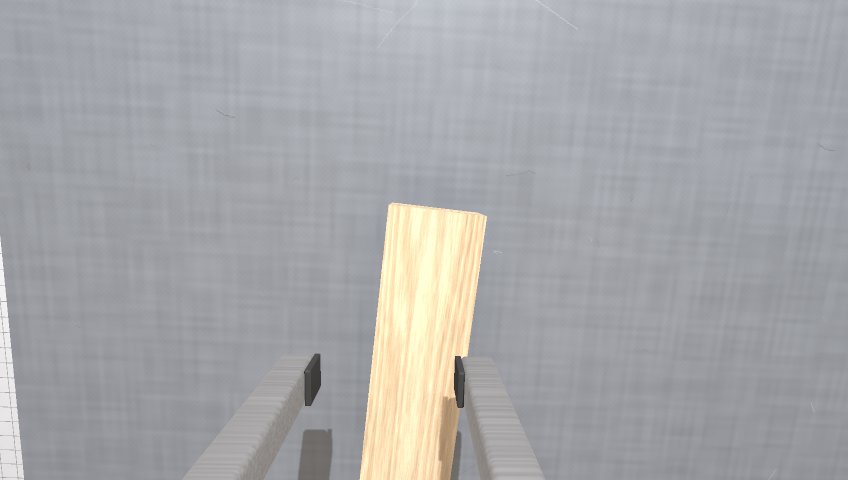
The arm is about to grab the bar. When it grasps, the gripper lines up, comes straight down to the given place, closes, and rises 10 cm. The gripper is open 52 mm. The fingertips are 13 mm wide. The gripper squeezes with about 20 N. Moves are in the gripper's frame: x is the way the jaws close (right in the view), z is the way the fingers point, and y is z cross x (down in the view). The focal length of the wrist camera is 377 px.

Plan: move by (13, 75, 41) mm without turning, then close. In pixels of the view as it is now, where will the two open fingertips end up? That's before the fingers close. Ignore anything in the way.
(368, 468) and (466, 468)

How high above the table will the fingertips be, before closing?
9 mm

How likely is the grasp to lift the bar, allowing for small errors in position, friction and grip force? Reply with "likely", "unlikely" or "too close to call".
too close to call

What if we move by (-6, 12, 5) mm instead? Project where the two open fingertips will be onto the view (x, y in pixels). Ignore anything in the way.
(311, 390) and (438, 391)

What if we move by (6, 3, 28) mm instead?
(349, 347) and (460, 348)

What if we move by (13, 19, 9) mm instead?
(357, 403) and (481, 405)

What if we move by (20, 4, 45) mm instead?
(383, 336) and (484, 337)
